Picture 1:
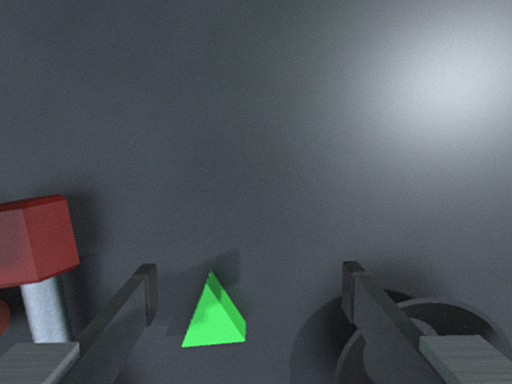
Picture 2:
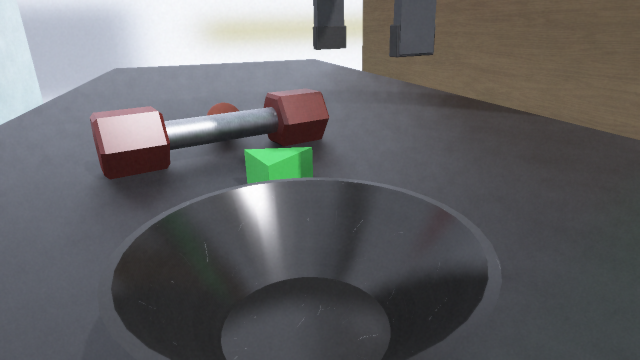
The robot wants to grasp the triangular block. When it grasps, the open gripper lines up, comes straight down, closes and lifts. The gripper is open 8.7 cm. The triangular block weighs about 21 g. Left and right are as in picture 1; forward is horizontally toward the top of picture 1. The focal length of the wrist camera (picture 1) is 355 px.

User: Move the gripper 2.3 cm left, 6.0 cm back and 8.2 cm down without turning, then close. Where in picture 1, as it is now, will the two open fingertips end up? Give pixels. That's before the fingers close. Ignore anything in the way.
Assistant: (157, 321) and (277, 319)

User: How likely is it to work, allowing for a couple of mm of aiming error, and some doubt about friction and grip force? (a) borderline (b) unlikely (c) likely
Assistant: c

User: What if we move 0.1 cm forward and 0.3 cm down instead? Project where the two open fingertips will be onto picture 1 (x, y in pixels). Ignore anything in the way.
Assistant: (159, 281) and (340, 279)

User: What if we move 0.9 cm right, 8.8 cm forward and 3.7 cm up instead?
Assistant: (146, 79) and (402, 78)

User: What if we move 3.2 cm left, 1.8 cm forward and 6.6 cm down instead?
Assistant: (132, 220) and (266, 218)

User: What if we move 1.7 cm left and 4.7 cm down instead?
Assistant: (149, 256) and (294, 255)

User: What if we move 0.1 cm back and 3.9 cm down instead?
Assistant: (174, 263) and (324, 261)

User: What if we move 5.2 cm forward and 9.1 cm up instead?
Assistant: (31, 220) and (467, 215)

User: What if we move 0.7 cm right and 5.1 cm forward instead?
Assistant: (170, 179) and (361, 178)

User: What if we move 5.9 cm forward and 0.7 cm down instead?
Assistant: (157, 161) and (342, 159)
